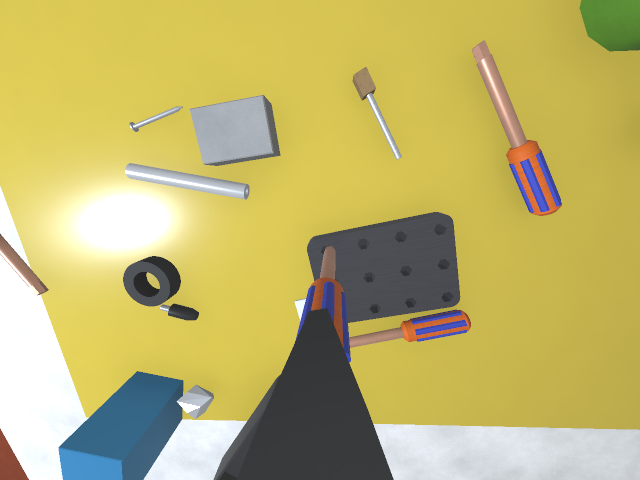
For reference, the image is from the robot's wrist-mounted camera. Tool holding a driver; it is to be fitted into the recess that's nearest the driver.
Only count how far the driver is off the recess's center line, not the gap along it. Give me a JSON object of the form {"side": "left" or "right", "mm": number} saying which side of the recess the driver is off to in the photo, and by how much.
{"side": "right", "mm": 2.7}
